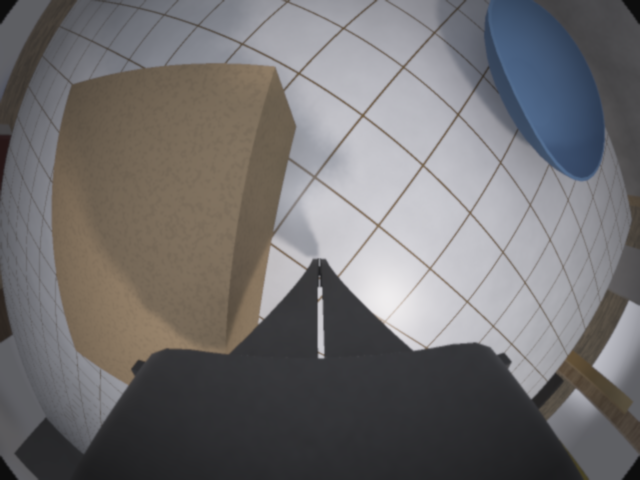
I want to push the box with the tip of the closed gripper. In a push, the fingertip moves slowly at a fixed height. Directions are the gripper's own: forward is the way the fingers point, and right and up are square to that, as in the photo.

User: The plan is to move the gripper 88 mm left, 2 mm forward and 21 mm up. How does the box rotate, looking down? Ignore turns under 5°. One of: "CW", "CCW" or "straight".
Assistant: straight
